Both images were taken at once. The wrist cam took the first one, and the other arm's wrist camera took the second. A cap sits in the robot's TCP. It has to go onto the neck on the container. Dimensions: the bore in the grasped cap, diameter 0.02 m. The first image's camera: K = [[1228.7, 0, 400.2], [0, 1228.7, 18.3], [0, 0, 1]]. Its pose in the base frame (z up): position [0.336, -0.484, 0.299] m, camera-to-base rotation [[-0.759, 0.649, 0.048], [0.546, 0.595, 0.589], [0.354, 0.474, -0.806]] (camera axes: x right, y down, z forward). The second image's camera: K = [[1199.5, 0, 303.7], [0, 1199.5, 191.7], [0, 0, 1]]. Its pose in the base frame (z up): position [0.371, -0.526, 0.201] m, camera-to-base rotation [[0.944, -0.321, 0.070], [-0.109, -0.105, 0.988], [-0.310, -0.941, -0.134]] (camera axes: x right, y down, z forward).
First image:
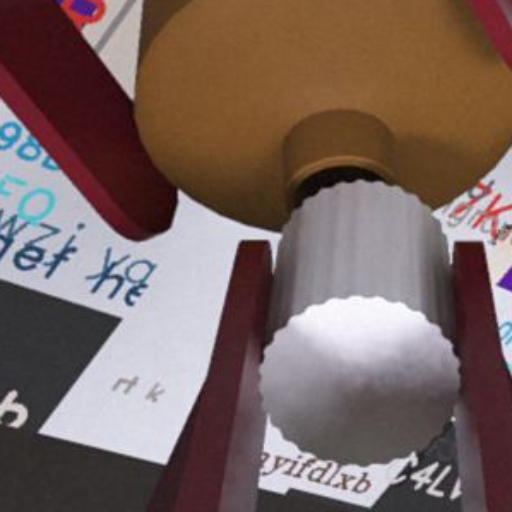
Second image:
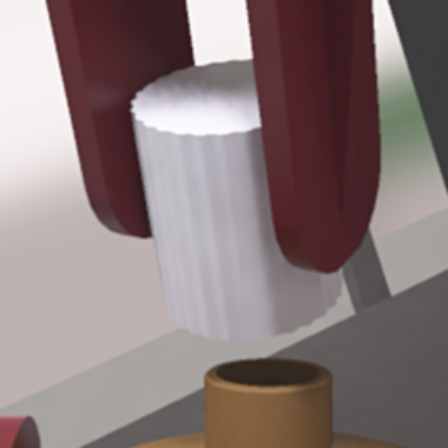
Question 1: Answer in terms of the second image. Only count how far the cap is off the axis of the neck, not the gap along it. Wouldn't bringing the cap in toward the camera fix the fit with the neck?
Yes

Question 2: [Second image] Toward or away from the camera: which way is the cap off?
Away from the camera
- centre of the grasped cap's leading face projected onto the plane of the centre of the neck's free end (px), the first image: (358, 197)
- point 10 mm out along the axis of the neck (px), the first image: (346, 249)
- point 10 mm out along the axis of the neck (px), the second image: (268, 303)
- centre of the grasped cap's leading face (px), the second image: (253, 290)
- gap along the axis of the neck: 11.6 mm
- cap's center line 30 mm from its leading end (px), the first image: (360, 383)
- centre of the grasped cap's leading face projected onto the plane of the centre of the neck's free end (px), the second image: (253, 370)

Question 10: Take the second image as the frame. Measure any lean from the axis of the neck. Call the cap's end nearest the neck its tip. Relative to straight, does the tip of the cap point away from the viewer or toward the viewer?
away

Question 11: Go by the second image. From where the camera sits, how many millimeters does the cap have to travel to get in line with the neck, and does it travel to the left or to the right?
2.1 mm, to the right

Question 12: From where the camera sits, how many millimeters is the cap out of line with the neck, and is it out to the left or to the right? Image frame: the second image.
2.1 mm, to the left
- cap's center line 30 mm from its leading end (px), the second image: (228, 95)

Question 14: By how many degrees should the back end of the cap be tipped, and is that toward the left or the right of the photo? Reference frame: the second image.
6°, toward the right.

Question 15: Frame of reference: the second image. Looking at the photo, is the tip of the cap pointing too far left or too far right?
It's pointing too far right.
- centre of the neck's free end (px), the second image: (268, 372)
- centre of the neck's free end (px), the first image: (342, 197)
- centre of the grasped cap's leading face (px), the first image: (363, 257)

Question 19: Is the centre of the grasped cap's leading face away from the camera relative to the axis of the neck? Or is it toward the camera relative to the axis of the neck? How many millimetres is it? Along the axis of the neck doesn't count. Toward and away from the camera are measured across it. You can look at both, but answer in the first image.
away, 0.2 mm
